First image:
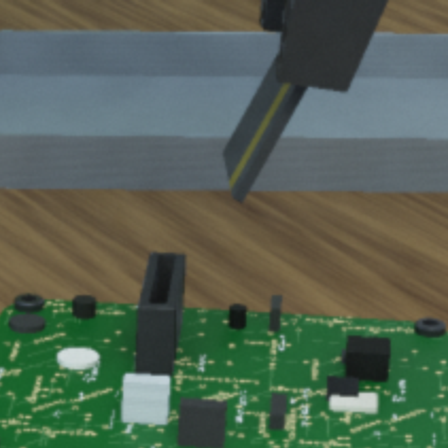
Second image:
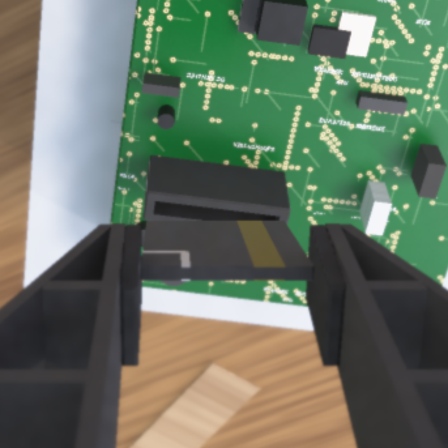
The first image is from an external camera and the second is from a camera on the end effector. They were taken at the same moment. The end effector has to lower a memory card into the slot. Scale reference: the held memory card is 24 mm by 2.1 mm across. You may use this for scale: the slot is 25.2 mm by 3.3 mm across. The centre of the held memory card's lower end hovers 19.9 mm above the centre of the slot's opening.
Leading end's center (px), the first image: [231, 177]
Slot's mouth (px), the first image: [162, 278]
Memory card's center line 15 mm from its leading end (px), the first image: [271, 107]
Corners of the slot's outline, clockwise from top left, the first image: [158, 255], [176, 256], [166, 304], [148, 302]
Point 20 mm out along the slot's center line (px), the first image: [167, 177]
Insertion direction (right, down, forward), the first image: [0.00, 0.87, 0.49]
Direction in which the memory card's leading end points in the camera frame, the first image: [-0.43, 0.77, 0.48]
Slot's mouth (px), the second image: [216, 215]
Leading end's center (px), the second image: [215, 226]
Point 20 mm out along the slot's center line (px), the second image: [218, 280]
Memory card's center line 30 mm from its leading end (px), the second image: [226, 269]
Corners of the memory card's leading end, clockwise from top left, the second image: [146, 220], [284, 220], [284, 232], [146, 232]
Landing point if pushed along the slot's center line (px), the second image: [214, 164]
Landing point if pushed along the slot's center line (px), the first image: [225, 278]

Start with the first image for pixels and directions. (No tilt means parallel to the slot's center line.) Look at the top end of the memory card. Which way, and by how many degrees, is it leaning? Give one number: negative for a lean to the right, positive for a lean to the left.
-25°

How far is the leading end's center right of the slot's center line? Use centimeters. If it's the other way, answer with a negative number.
1.19

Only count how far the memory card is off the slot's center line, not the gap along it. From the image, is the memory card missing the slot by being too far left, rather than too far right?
No

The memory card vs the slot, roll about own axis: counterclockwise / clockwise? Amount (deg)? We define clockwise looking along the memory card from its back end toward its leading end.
Counterclockwise, 8°

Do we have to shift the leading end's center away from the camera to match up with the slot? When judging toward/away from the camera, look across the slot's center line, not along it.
No
